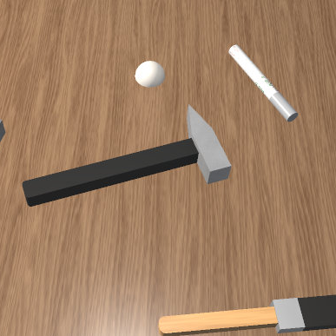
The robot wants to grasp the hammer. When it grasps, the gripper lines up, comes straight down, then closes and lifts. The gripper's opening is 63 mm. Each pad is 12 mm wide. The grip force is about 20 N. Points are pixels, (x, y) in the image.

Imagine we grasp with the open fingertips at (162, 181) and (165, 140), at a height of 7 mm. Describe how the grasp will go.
It swings in the fingers, since they grip too far from its center of mass.
